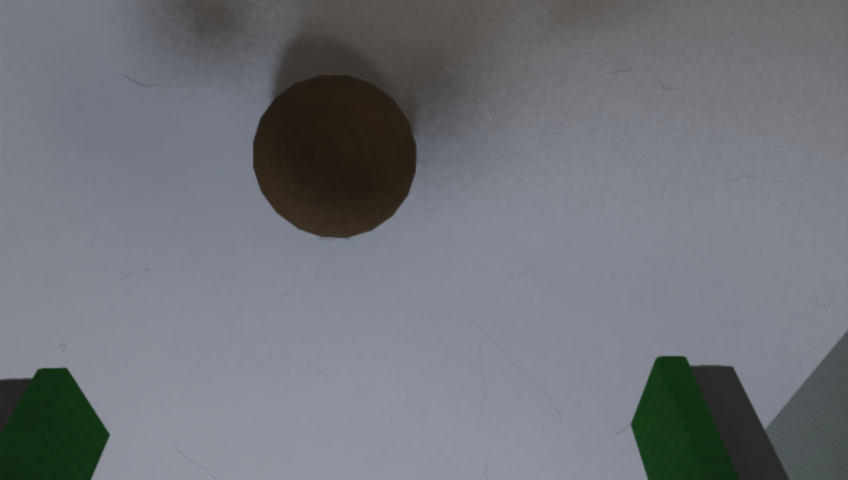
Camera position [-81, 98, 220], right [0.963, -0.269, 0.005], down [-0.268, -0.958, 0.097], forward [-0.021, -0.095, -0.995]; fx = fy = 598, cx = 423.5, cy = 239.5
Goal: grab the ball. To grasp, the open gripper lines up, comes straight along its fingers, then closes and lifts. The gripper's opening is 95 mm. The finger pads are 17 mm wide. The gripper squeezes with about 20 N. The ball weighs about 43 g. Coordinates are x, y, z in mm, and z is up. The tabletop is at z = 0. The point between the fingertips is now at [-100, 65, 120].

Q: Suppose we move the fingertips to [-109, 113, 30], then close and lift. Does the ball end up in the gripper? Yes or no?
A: Yes

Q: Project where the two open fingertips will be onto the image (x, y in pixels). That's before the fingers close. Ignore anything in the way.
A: [171, 162] and [473, 156]

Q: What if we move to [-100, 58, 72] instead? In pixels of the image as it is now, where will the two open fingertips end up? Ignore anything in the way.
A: [203, 356] and [578, 349]
